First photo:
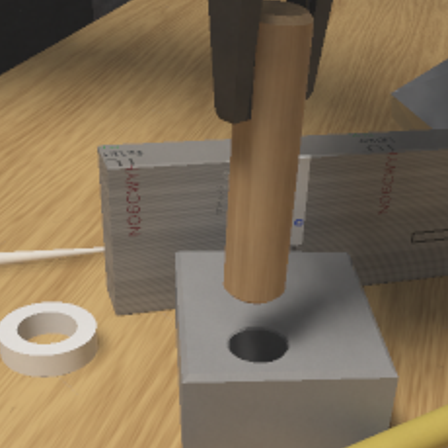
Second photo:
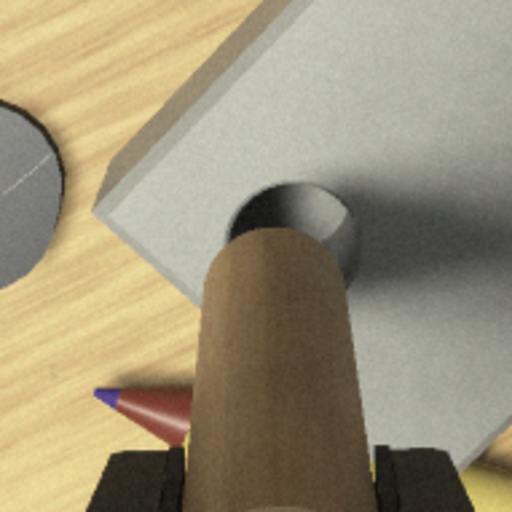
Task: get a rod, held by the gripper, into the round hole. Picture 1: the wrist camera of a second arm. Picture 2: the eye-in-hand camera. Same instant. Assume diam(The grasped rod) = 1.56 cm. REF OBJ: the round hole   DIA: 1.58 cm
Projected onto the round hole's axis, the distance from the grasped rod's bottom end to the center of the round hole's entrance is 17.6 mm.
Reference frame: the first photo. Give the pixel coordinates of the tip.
(253, 290)
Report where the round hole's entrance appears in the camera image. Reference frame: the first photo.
(257, 344)
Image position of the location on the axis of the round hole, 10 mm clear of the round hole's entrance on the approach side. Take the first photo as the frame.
(260, 312)
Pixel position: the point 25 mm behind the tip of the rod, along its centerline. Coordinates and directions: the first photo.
(261, 199)
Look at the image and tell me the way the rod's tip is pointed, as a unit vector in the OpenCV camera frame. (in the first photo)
[-0.12, 0.80, 0.59]
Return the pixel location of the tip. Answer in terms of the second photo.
(274, 290)
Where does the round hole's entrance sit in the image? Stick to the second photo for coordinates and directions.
(293, 247)
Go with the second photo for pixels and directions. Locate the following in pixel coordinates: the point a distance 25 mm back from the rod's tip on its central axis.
(276, 380)
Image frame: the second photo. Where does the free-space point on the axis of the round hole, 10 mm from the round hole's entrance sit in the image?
(294, 274)
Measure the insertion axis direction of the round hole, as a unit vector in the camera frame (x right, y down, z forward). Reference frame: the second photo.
[0.00, -0.23, 0.97]
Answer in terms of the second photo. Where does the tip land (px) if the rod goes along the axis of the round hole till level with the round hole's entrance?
(274, 243)
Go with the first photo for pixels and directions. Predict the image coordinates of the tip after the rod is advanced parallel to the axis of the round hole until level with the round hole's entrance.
(250, 346)
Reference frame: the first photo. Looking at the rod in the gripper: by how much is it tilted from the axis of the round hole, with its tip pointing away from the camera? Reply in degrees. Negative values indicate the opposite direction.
0.2
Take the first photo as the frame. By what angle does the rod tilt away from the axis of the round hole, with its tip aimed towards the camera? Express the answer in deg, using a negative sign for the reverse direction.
-0.2
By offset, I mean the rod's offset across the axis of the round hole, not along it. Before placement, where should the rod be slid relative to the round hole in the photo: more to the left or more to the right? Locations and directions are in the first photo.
It should be slid more to the right.
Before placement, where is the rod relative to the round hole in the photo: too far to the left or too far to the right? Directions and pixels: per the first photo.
It's too far to the left.
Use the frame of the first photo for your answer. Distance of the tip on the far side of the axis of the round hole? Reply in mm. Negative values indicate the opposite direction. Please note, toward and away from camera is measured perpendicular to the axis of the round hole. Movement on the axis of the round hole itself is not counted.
-1.5
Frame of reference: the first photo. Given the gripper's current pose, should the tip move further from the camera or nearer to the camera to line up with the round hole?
further
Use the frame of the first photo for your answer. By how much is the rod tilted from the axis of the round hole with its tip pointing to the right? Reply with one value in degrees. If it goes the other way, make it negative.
-1.0
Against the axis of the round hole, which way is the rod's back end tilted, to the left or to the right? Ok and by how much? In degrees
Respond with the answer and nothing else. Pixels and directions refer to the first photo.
1.0° right
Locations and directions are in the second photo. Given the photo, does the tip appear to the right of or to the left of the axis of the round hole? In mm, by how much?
2.3 mm left
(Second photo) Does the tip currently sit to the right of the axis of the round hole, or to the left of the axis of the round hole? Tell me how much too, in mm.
2.3 mm left
